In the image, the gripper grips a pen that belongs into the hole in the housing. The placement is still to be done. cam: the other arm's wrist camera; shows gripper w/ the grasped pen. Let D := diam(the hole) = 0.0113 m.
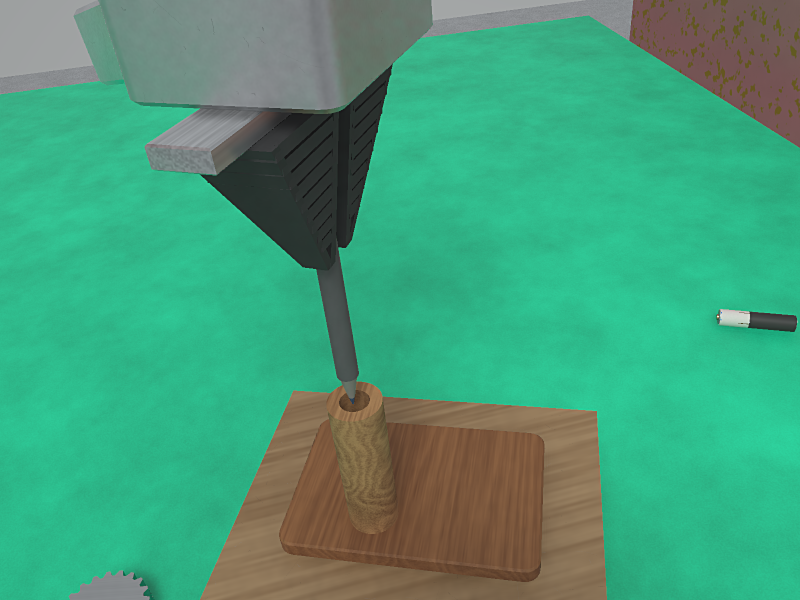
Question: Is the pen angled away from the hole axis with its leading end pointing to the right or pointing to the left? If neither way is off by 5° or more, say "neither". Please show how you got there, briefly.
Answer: Leading end at [353, 403]
50 mm back along its center line: [332, 289]
If it were straight, that would be at [332, 289]
The difference has a component of 0.1 px to the left
At about 3.15 px/mm, that's 0.1 / 3.15 = 0.0 mm
Its top leans asin(0.0 / 50) = 0° that way
=> neither
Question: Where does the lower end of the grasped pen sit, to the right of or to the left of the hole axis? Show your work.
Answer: Leading end at [353, 403], hole at [354, 400]
Gap along the axis ≈ 0.2 mm
Pushed straight in, it lands at [353, 403]
Its miss has a component of 1.8 px to the left
Scale that way ≈ 2.78 px/mm
Offset = 1.8 / 2.78 = 0.6 mm
=> left
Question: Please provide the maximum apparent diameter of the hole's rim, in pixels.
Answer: 31
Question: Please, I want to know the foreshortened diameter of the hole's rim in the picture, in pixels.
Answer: 21
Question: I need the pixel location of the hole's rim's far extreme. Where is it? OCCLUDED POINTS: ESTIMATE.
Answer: [352, 390]
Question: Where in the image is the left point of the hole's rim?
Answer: [339, 403]
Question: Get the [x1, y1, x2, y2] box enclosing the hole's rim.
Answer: [339, 390, 369, 412]
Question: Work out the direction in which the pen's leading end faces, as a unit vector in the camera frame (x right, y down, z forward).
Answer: [0.09, 0.81, 0.58]
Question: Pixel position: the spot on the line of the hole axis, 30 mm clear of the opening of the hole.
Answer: [343, 336]
